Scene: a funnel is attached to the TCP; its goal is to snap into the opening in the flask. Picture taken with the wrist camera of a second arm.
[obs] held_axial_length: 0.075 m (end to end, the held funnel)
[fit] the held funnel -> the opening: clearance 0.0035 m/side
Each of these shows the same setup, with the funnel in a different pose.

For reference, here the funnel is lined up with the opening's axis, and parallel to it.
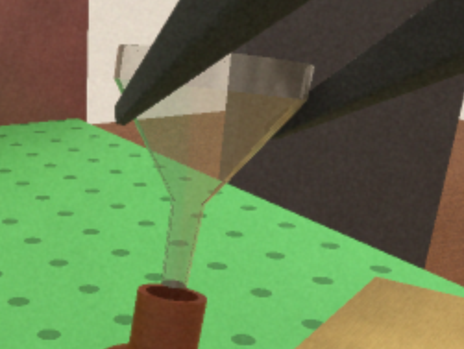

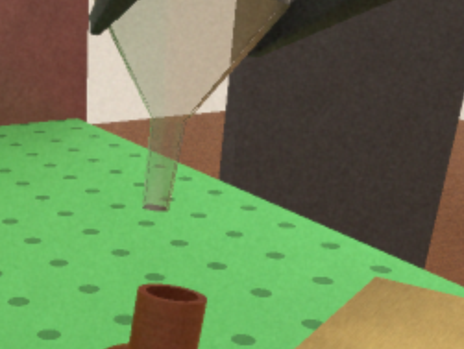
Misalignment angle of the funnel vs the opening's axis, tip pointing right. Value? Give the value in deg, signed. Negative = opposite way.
1
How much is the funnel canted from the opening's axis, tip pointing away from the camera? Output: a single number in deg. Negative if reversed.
1
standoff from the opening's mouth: 28.5 mm

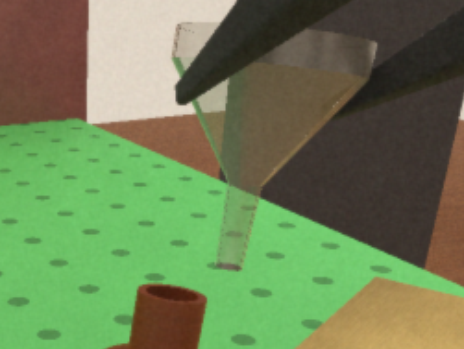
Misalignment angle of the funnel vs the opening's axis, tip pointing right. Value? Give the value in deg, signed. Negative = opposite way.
0
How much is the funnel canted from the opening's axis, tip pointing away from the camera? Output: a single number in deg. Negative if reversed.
-1
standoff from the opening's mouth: 11.3 mm
